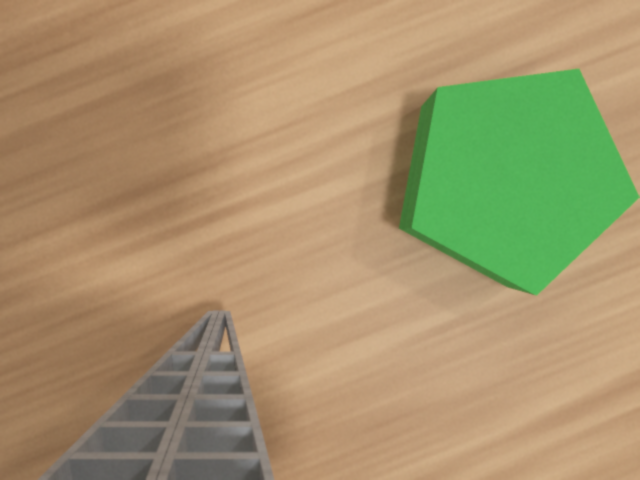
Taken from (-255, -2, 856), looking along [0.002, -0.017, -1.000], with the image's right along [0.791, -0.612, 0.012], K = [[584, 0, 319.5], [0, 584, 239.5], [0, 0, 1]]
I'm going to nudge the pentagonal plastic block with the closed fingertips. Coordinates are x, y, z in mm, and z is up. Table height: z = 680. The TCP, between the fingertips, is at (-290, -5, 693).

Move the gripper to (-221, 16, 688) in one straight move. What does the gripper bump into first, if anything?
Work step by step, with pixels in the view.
Path of the gripper's tip: (219, 317) to (368, 107)
Height above the table: 13 mm to 8 mm
Nothing is in the way.
Answer: Nothing

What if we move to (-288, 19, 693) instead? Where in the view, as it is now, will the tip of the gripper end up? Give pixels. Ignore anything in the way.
(171, 244)

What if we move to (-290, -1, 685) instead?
(214, 301)
